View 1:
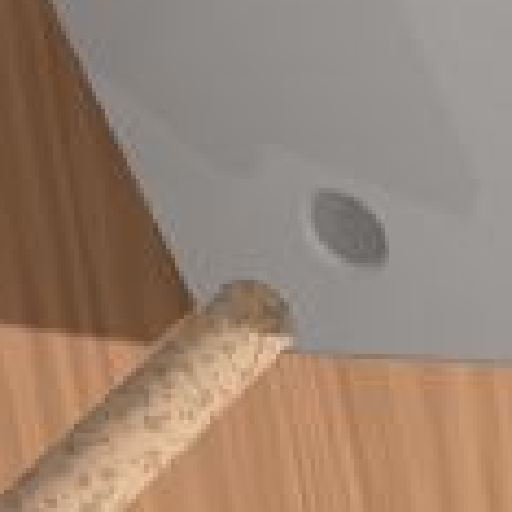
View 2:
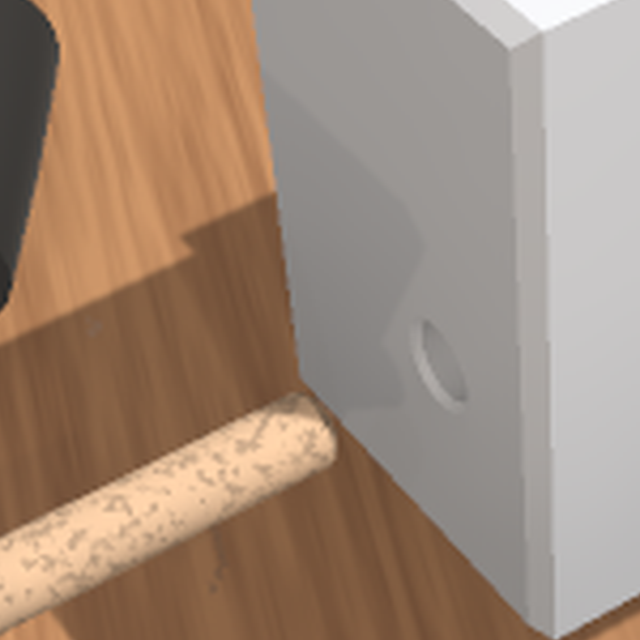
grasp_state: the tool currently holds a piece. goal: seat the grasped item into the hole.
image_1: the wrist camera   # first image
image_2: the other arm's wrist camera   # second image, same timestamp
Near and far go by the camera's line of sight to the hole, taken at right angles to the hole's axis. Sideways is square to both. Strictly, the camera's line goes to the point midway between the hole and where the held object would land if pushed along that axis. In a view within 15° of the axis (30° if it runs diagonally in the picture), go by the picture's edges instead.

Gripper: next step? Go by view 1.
It's lined up and straight, so slide it straight in.
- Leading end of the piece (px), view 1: (266, 307)
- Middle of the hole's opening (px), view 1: (342, 233)
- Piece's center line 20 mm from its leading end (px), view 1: (84, 481)
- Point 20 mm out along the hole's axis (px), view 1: (178, 389)
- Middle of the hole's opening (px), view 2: (438, 366)
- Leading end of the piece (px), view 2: (322, 423)
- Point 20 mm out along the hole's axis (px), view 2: (200, 485)
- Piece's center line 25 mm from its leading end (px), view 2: (12, 580)
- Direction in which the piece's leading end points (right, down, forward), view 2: [0.84, -0.46, 0.30]
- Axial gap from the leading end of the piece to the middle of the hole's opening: 10 mm
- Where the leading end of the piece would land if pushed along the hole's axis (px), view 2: (438, 365)
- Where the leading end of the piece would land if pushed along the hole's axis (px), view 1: (343, 233)
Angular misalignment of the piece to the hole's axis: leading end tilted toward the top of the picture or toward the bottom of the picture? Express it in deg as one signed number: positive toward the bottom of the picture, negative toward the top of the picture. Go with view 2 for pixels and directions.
0
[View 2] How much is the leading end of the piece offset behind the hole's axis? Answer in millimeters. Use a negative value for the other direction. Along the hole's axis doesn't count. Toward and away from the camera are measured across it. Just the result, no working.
0
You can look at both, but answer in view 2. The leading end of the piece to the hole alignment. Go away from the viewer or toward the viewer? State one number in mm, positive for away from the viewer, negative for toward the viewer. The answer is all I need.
0
